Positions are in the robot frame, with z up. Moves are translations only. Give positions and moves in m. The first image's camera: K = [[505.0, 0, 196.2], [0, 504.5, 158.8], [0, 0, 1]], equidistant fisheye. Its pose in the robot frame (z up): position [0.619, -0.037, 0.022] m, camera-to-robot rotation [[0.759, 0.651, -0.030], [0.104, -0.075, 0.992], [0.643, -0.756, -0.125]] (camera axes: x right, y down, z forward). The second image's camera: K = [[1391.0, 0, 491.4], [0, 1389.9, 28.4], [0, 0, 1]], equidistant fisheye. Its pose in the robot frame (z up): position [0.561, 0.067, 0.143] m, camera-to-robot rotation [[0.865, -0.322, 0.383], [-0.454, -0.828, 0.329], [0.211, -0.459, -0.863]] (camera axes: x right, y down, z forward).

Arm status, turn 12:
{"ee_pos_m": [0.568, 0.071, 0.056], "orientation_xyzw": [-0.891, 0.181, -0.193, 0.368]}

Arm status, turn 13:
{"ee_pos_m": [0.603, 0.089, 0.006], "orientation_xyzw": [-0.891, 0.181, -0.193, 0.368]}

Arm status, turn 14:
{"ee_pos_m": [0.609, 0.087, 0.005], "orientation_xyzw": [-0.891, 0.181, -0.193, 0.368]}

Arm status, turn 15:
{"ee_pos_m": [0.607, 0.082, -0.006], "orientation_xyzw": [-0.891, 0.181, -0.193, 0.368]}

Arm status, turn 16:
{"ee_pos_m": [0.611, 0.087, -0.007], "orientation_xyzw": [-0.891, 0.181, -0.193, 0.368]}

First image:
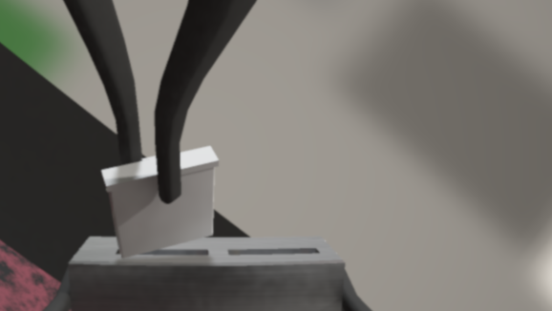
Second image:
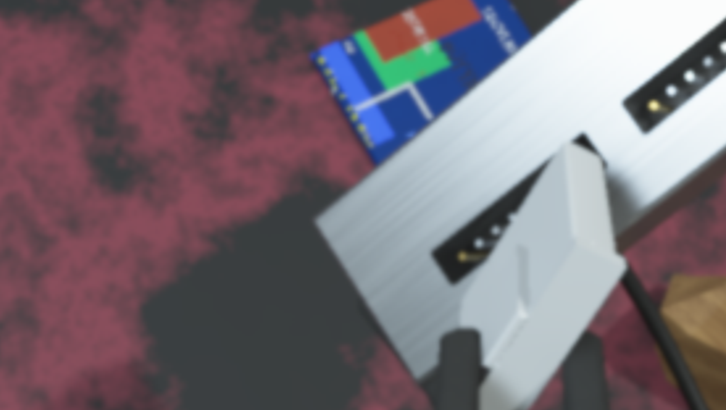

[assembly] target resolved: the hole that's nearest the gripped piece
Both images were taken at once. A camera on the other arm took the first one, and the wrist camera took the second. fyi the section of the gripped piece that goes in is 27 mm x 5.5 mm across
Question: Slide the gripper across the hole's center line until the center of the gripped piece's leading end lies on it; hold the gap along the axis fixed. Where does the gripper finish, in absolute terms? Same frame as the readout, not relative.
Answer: [0.610, 0.091, -0.008]
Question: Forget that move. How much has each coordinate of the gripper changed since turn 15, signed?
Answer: [0.004, 0.005, -0.001]
